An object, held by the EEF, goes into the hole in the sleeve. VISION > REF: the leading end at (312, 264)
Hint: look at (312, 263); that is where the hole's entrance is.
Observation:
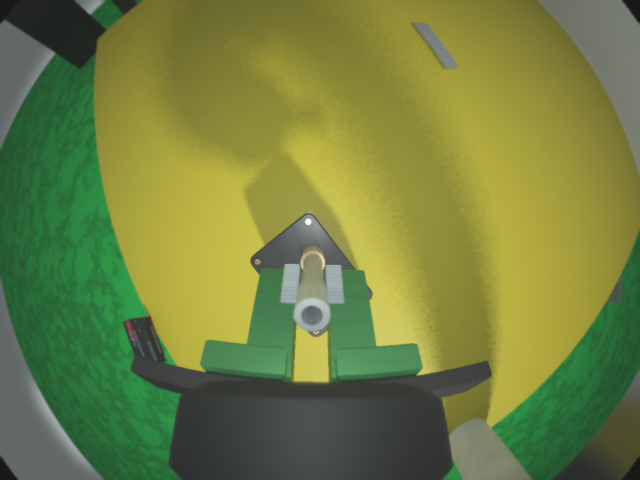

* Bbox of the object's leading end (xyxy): [304, 255, 321, 272]
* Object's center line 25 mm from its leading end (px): (312, 274)
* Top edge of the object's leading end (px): (312, 255)
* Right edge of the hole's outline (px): (321, 263)
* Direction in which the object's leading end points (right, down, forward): [-0.03, -0.08, 1.00]
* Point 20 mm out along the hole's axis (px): (312, 270)

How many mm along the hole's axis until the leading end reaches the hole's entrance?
Can't tell exactly when looking along the axis: roughly 0 to 14 mm. A look from the side would help.
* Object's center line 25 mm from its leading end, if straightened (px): (312, 274)
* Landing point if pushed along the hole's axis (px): (312, 263)

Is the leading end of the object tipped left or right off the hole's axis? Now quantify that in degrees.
0°

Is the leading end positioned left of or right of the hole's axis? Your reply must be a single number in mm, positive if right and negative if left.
0
